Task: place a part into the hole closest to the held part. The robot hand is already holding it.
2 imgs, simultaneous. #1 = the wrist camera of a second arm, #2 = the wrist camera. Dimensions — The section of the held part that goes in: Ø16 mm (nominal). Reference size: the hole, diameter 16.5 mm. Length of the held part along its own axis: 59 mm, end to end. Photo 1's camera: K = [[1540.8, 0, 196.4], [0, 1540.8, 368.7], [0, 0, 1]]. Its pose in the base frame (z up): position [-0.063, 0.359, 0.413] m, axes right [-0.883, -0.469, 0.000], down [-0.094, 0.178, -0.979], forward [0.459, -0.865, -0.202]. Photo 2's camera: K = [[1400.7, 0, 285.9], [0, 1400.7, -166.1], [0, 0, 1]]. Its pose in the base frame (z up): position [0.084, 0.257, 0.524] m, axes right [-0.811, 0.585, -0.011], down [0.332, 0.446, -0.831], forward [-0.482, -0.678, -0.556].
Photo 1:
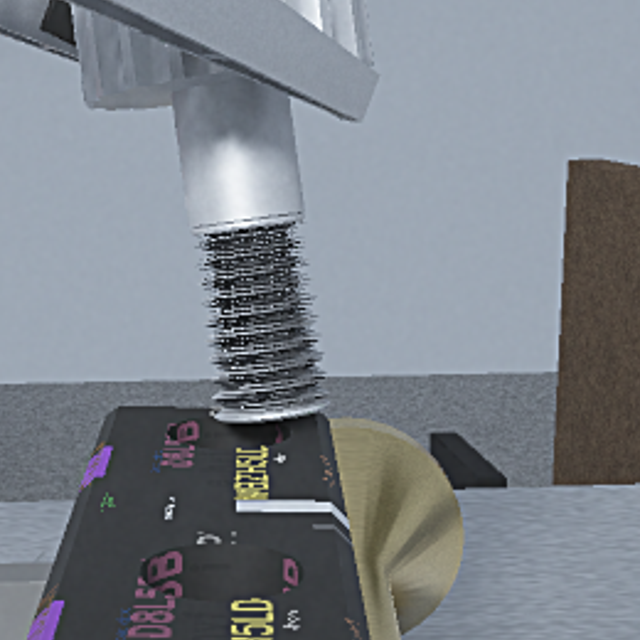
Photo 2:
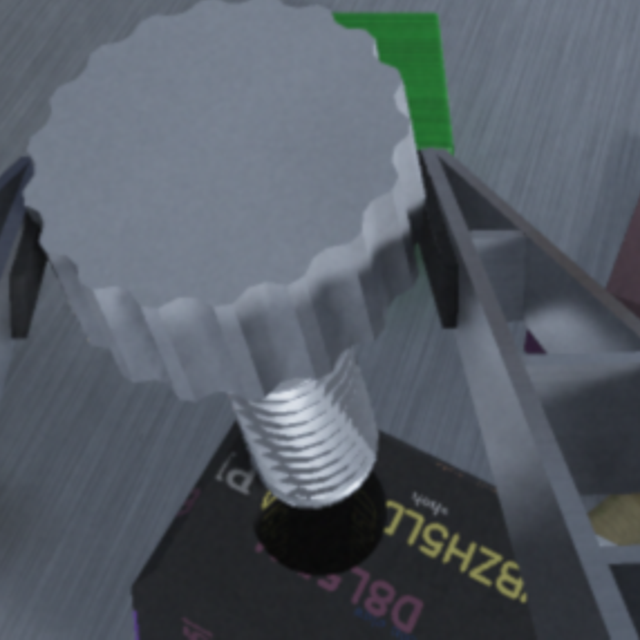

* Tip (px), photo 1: (273, 414)
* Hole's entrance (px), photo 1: (228, 432)
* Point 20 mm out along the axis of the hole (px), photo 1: (229, 283)
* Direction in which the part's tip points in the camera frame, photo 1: [0.14, 0.99, 0.08]
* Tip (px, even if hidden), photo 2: (315, 446)
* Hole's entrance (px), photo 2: (318, 507)
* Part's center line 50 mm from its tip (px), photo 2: (233, 194)
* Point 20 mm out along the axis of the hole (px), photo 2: (323, 408)
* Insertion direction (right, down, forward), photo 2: [-0.01, 0.82, 0.57]
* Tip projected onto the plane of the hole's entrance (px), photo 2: (315, 454)
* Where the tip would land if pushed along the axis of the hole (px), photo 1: (273, 425)

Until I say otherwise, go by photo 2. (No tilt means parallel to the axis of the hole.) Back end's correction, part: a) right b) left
a

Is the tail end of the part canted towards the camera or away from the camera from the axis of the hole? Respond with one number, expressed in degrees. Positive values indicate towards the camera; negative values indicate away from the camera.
4

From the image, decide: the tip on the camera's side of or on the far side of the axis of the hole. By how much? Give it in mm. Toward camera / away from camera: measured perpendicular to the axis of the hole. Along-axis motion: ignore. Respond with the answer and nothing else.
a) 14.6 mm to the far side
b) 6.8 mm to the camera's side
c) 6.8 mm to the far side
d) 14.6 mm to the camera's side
c

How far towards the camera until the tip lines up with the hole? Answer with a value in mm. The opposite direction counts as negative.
6.8

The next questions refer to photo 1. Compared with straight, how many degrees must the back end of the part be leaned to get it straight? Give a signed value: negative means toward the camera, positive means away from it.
-8°

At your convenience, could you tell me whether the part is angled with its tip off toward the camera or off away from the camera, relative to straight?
Toward
